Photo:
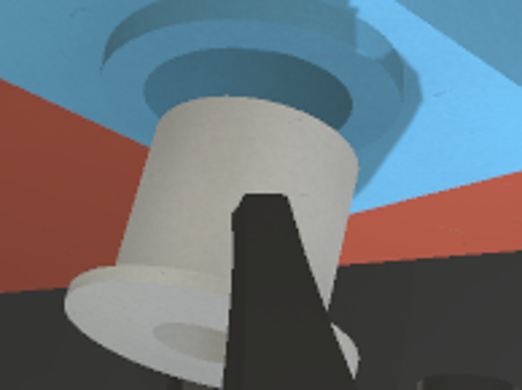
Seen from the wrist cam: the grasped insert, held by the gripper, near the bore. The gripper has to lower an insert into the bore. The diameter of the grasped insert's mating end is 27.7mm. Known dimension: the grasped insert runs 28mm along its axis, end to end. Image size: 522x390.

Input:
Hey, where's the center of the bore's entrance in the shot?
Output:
(245, 103)
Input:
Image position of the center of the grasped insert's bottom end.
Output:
(254, 155)
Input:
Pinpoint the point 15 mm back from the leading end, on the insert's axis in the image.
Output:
(228, 254)
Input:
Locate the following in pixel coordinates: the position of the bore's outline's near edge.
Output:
(251, 48)
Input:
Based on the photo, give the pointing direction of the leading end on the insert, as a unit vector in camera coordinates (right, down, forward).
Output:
[0.28, -0.91, 0.30]
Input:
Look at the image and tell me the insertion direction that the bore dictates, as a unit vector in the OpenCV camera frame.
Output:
[0.16, -0.96, 0.25]
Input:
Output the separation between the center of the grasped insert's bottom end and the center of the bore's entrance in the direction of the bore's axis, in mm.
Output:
7.9
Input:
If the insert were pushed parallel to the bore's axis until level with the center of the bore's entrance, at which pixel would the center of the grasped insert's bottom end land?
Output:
(261, 103)
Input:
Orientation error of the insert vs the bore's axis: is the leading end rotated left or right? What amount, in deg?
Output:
7° right
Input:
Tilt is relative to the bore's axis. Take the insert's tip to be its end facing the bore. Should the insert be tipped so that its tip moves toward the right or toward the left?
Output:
Its tip should move toward the left.
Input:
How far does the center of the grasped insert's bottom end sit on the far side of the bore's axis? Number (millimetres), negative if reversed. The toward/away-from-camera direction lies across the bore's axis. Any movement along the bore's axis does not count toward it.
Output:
-0.4
